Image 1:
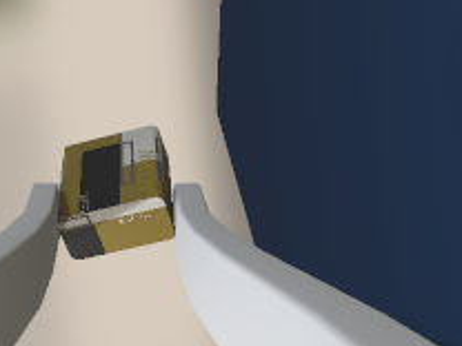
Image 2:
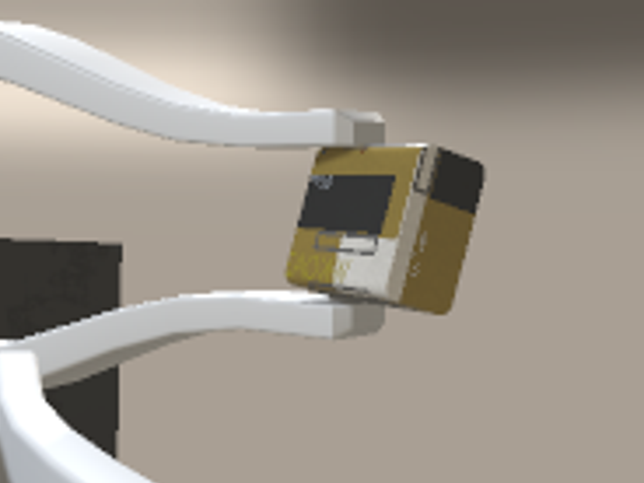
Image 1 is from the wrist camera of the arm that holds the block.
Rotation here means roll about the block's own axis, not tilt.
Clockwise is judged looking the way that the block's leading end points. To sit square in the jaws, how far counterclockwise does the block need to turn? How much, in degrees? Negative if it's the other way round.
-17.0
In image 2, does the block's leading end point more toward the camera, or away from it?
toward
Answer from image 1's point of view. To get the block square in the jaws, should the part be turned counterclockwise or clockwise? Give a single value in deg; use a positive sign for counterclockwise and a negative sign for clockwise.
-17.0
